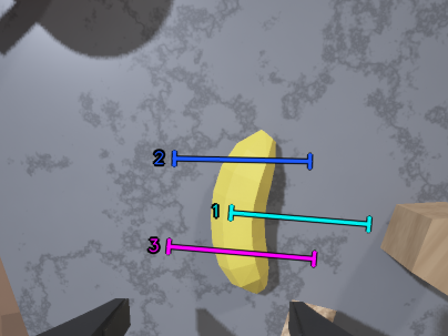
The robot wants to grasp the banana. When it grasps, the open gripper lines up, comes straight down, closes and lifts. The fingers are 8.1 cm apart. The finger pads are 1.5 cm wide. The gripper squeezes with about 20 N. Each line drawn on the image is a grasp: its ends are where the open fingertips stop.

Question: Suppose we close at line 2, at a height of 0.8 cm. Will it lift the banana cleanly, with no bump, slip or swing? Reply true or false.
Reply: true
